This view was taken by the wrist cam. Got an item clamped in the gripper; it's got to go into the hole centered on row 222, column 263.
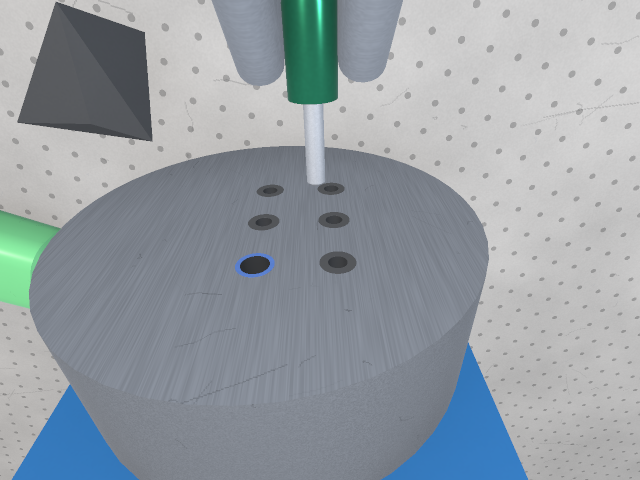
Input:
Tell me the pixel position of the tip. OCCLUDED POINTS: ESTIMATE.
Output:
(316, 183)
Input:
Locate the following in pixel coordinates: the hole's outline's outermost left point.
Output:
(255, 222)
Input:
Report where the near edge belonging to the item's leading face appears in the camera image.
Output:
(316, 185)
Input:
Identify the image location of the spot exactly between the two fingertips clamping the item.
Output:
(310, 40)
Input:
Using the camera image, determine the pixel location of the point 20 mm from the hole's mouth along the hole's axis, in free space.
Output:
(254, 149)
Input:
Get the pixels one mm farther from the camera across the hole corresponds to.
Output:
1.9
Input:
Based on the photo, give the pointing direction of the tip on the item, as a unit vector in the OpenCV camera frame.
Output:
[0.03, 0.84, 0.54]
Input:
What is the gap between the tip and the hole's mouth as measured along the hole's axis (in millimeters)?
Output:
15 mm
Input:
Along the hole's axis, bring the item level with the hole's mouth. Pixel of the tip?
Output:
(318, 241)
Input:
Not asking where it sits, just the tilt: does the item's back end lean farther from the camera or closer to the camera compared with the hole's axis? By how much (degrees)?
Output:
Farther, 1°
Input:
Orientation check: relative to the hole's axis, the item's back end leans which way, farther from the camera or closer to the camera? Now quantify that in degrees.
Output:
Farther, 1°
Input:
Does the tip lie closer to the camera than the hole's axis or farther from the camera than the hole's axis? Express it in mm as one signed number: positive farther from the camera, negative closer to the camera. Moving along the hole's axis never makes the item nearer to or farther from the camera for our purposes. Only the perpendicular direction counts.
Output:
-11
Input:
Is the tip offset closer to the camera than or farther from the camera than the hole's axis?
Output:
Closer
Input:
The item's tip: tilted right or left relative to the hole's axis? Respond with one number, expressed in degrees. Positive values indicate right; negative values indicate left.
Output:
0
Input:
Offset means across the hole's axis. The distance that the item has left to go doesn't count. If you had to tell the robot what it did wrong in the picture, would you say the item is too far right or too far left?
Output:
I'd say it's too far right.
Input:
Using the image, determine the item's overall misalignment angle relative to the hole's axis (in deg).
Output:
1°
